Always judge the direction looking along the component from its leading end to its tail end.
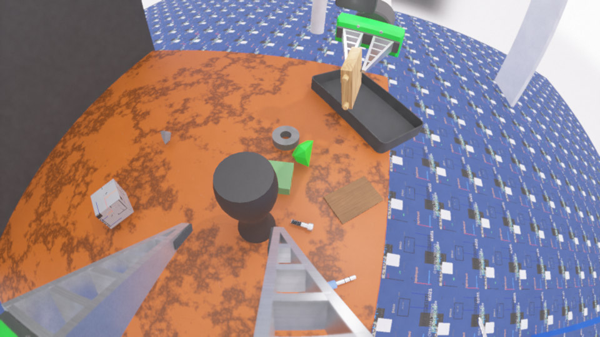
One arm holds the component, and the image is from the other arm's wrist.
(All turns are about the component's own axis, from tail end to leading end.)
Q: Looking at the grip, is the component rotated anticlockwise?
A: yes
